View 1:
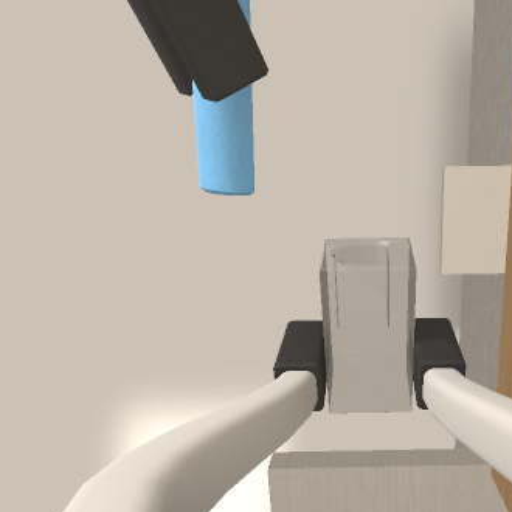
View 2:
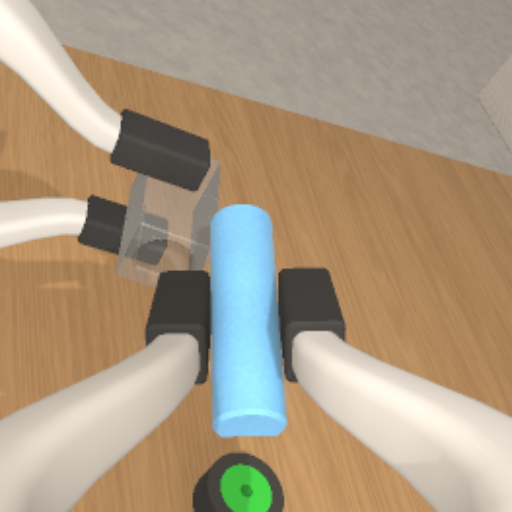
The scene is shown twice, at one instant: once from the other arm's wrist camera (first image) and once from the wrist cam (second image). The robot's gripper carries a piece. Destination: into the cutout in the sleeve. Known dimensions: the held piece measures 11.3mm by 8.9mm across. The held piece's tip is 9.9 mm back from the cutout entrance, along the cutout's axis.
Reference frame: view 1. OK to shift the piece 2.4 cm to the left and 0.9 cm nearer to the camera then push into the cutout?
No. That move goes the wrong way. Swing the piece's rear end 6 deg to the left and 5 deg nearer to the camera, pivoting on its tip. Turn it 24 deg clockwise, as seen from its rear end. Shift the piece 2.4 cm to the right and 0.9 cm nearer to the camera. Then guide it straight in.
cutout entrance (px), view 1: (367, 251)
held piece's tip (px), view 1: (231, 191)
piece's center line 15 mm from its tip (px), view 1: (227, 100)
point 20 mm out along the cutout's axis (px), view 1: (365, 134)
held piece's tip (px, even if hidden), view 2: (240, 223)
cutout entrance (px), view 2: (164, 263)
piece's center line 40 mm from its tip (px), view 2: (249, 421)
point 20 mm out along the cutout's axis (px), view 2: (156, 334)
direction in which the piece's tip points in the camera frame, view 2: [-0.03, -0.85, 0.53]
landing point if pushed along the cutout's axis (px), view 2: (241, 189)
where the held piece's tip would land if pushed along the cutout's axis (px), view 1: (239, 243)

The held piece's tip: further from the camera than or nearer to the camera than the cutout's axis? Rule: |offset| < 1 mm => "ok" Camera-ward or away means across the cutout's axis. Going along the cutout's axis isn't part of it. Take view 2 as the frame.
nearer
